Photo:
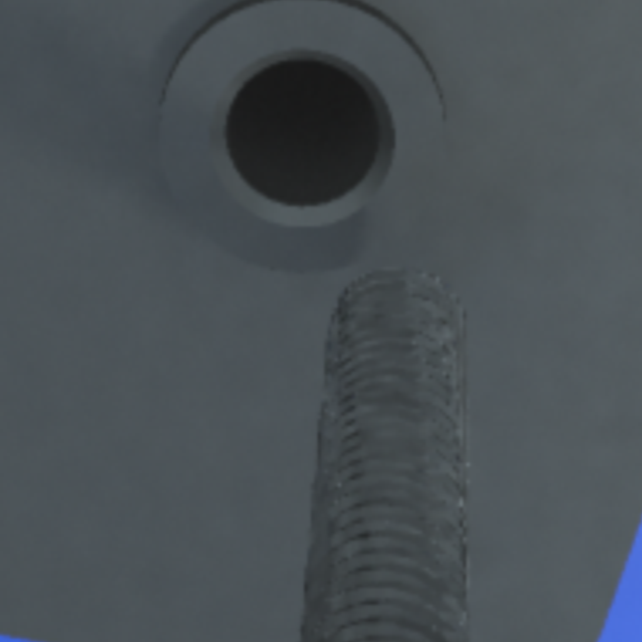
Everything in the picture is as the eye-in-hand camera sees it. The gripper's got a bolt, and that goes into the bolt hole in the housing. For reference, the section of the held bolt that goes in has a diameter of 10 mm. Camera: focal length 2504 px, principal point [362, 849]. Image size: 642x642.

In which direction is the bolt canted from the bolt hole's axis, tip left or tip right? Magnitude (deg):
Right, 2 degrees

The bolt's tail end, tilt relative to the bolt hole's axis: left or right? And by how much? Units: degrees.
Left, 2 degrees

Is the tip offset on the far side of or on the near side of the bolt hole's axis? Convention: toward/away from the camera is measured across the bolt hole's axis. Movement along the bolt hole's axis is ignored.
Far side

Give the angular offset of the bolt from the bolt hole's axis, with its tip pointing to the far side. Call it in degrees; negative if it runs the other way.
1
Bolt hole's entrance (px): [302, 140]
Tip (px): [397, 327]
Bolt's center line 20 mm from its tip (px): [392, 463]
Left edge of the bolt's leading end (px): [330, 326]
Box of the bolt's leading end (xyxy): [330, 265, 464, 388]
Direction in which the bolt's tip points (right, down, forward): [0.03, -0.61, 0.79]
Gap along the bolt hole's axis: 8 mm
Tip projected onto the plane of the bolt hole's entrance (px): [396, 275]
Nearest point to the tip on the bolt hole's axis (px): [300, 189]
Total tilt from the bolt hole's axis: 2 degrees
